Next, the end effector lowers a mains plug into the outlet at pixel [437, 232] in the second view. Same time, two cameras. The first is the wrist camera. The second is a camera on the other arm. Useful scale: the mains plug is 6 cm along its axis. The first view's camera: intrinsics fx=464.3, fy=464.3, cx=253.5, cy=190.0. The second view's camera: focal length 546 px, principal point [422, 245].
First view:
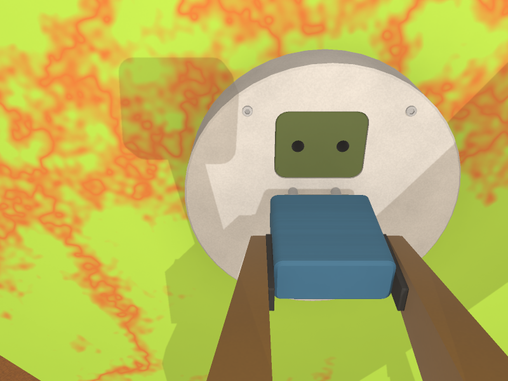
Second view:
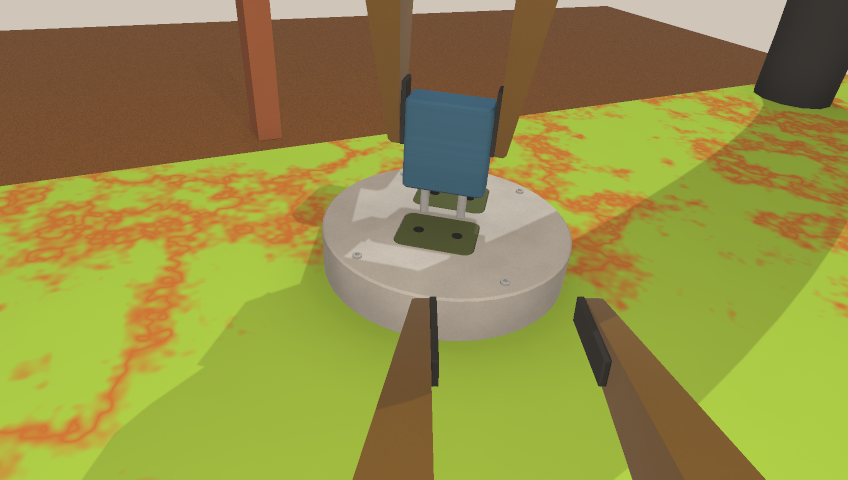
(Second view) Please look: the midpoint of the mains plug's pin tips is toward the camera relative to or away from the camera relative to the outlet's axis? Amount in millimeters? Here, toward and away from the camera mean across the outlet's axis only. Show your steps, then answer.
The second view: leading end at [442, 214], outlet at [437, 232]
The first view: leading end at [314, 191], outlet at [314, 223]
Let g be the gap along the axis, d the offset away from the second view's camera, and s the offset to the right in the second view
s ≈ 1.3 mm
In the second view it looks 9.5 mm out along the axis: 0.84 g + 0.54 d = 9.5
In the first view it looks -14.1 mm out along the axis: 0.57 g - 0.82 d + 0.06 s = -14.1
Solving: g = 0.1 mm, d = 17.4 mm
So: Away, 17.4 mm
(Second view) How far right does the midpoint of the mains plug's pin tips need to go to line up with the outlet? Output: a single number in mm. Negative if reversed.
-1.3
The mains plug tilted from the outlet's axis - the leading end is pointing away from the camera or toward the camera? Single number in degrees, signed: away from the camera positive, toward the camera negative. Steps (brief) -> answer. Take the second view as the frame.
Leading end at [442, 214]
50 mm back along its center line: [450, 120]
If it were straight, that would be at [450, 120]
The difference has a component of 0.0 px toward the camera
At about 0.8 px/mm, that's 0.0 / 0.8 = 0.0 mm
Its back end leans asin(0.0 / 50) = 0° that way
So: 0
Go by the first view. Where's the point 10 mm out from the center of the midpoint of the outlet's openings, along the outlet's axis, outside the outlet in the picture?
[316, 235]
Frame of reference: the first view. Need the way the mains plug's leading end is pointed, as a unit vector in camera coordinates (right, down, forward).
[0.00, -0.51, 0.86]
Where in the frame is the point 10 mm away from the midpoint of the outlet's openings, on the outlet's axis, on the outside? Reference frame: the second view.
[439, 214]
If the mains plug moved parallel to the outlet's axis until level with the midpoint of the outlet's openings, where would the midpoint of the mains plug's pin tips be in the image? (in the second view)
[442, 214]
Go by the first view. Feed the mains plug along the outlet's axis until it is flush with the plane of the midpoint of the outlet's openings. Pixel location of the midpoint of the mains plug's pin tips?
[314, 190]
